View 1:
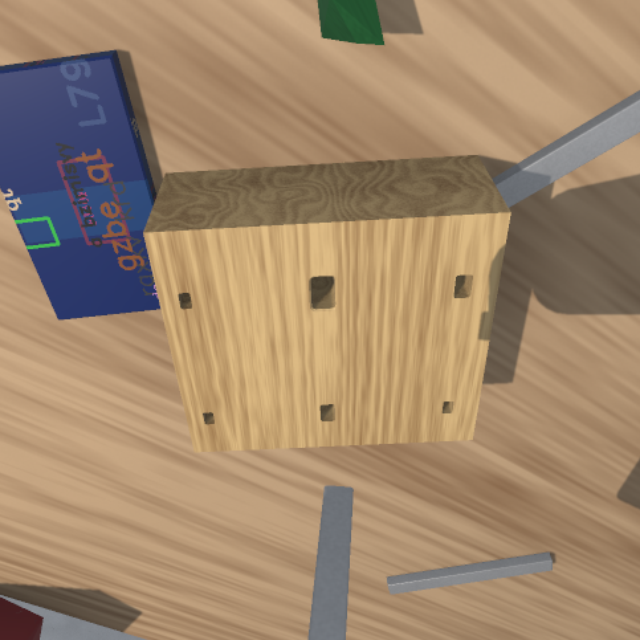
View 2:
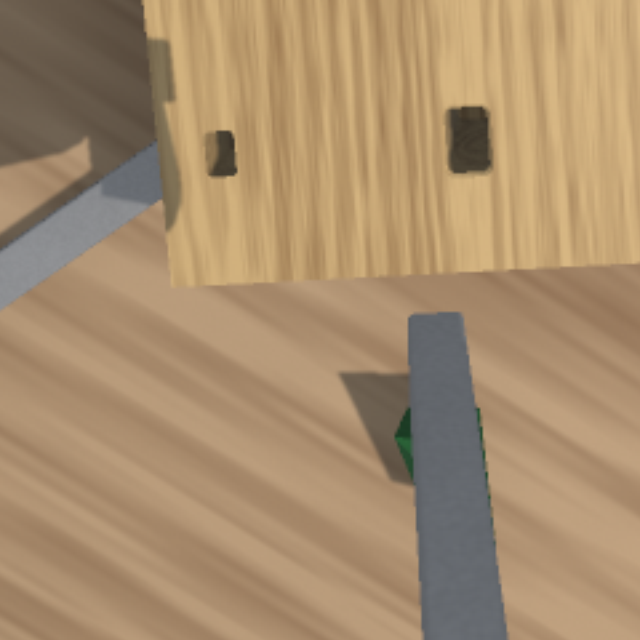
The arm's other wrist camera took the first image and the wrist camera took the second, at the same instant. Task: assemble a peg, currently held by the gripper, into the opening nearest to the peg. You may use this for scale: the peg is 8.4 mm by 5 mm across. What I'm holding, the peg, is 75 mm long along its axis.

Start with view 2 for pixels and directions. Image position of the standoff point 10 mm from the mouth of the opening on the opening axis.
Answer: (464, 160)

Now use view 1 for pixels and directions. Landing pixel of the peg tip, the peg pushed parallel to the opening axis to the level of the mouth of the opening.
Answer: (323, 290)

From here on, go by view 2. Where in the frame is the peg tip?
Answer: (435, 353)

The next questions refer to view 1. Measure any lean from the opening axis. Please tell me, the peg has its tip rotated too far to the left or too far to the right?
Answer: Too far to the right.

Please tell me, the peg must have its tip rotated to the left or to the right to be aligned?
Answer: To the left.

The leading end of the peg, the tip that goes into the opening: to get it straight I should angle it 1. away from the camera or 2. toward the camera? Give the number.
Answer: 2

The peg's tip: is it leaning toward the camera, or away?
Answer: away

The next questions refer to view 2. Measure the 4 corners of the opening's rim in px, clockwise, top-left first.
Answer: (443, 109), (486, 106), (490, 172), (447, 174)

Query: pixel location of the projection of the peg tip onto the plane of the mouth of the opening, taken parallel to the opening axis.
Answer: (466, 147)

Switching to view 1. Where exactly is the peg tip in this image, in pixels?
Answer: (338, 503)

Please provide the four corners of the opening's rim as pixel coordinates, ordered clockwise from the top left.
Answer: (310, 278), (335, 276), (335, 309), (312, 310)

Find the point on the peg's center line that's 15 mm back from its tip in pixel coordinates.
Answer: (332, 572)

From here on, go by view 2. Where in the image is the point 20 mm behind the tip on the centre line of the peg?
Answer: (449, 494)

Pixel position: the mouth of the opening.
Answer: (467, 140)

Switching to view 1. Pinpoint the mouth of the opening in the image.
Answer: (323, 293)

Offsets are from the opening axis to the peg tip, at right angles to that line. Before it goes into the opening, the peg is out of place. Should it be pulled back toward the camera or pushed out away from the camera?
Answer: Pushed out
